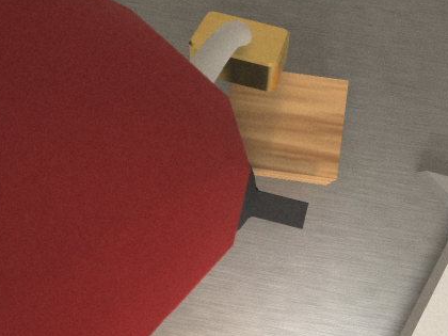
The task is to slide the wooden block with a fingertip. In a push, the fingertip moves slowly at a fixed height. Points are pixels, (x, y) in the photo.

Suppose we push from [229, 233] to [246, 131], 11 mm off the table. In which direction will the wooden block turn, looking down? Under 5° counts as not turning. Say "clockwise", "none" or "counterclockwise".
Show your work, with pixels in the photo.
In the photo, it goes mostly up.
The center of mass is at [285, 131]. Projected to the push's height, it's at [285, 138].
The push's line passes left of the center of mass.
Pushing up, left of the center of mass, turns it clockwise.
Answer: clockwise
